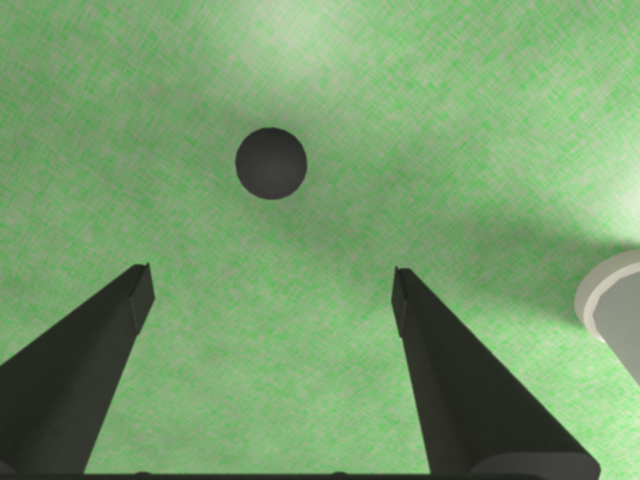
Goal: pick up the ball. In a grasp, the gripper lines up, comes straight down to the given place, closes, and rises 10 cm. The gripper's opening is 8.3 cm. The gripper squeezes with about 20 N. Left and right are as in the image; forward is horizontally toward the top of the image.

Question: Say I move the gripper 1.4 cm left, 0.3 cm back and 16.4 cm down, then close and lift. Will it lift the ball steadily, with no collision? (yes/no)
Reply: no

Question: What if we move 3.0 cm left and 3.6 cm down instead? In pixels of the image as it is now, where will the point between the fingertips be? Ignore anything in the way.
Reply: [206, 232]

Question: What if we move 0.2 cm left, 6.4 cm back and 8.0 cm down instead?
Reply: [284, 293]

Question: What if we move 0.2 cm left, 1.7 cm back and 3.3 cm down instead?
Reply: [276, 270]

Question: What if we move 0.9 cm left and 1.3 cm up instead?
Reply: [243, 305]
